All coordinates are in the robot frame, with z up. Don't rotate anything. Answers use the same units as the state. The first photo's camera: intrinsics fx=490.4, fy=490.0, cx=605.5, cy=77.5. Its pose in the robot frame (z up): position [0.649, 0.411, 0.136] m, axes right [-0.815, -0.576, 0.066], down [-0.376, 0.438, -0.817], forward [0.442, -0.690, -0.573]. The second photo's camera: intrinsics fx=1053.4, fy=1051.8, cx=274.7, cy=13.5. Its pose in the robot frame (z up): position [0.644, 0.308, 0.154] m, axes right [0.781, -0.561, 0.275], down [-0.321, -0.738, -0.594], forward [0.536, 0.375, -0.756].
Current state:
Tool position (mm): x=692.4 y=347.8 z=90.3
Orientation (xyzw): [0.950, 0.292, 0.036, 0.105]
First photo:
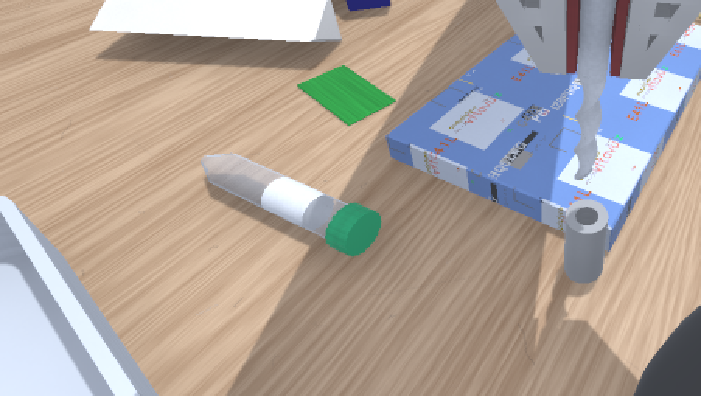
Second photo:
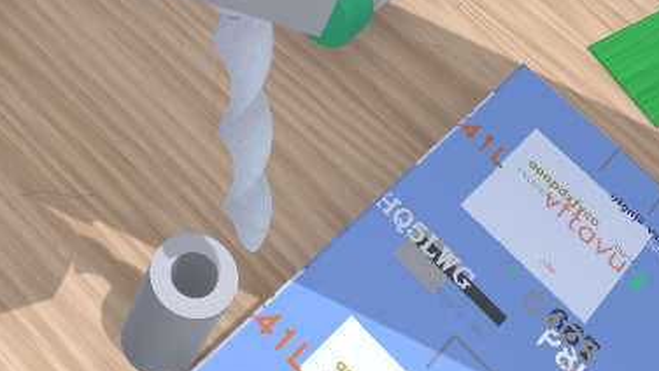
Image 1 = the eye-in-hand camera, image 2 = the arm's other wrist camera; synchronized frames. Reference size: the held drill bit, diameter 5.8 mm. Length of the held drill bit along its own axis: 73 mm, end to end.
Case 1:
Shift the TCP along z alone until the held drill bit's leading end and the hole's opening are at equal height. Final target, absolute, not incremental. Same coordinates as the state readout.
x=692.4 y=347.8 z=77.5
